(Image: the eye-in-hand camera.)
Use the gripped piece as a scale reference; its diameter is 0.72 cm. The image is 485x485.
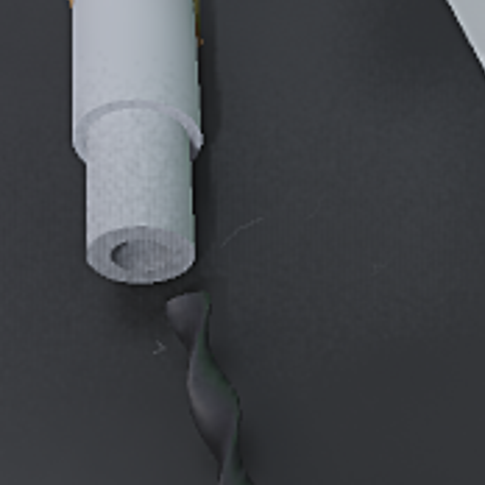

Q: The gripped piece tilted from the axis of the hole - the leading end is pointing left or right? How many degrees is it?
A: 11° left

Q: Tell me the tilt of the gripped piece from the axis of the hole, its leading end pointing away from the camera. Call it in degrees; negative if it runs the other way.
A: 2

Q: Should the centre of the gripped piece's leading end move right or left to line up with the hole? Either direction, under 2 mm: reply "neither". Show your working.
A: Leading end at [186, 299], hole at [141, 255]
Gap along the axis ≈ 7.4 mm
Pushed straight in, it lands at [184, 257]
Its miss has a component of 43.3 px right
Scale that way ≈ 6.69 px/mm
Offset = 43.3 / 6.69 = 6.5 mm
=> left

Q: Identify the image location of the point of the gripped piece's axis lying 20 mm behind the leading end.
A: [218, 418]

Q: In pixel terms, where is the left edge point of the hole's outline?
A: [110, 256]

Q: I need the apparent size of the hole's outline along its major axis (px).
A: 61

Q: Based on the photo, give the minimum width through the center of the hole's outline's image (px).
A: 32

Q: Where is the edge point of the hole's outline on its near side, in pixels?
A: [139, 239]

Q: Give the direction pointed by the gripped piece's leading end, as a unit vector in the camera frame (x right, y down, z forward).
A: [-0.27, -0.87, 0.42]

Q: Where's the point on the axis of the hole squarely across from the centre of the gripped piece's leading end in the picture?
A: [142, 299]
